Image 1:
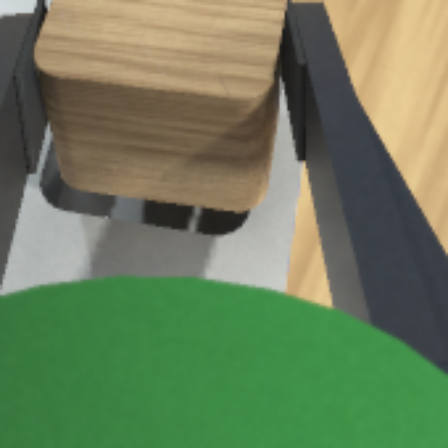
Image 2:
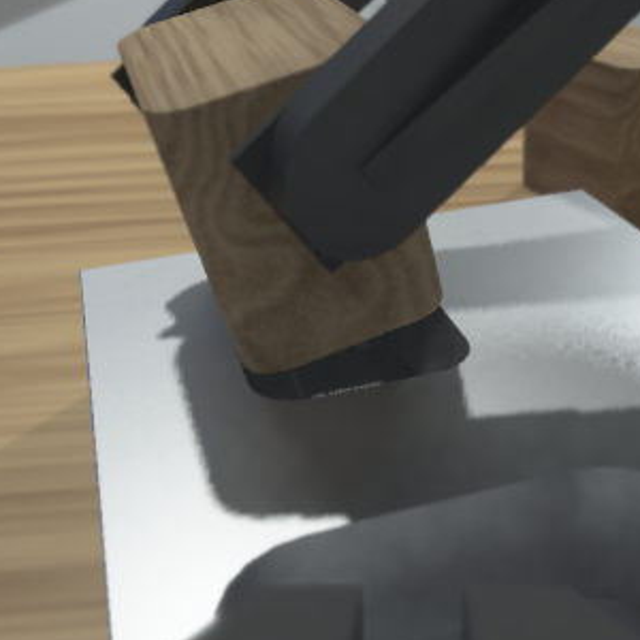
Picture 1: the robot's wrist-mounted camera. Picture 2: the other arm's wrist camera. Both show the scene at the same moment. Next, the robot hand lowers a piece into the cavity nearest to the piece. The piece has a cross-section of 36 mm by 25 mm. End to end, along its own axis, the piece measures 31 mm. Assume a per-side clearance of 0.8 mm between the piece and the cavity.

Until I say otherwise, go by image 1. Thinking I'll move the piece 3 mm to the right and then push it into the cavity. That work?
No. That move goes the wrong way. Swing the piece's tail end 2.2 degrees to the left and 11.0 degrees toward the viewer, pivoting on its lower end. Shift the piece 3 mm to the left. Then slide it straight in.
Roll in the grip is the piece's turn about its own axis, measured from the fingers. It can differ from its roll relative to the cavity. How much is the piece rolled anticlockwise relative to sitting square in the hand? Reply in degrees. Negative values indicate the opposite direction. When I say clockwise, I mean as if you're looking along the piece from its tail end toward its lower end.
-11.5
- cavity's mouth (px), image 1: [153, 152]
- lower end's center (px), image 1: [171, 140]
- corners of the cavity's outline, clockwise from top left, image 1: [70, 72], [268, 102], [245, 240], [32, 205]
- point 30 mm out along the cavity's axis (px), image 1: [140, 75]
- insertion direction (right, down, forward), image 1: [0.00, 0.50, 0.87]
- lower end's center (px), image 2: [314, 278]
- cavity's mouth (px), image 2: [332, 312]
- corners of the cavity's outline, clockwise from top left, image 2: [207, 271], [389, 241], [485, 362], [256, 409]
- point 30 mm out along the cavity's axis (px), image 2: [311, 73]
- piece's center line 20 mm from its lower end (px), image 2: [267, 132]
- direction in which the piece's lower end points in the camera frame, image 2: [0.21, 0.79, 0.58]
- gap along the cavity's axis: 4 mm
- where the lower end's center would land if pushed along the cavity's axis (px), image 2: [317, 303]
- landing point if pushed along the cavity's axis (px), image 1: [172, 148]
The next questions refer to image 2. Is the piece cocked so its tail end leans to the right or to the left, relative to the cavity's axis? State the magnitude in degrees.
10.6 degrees left
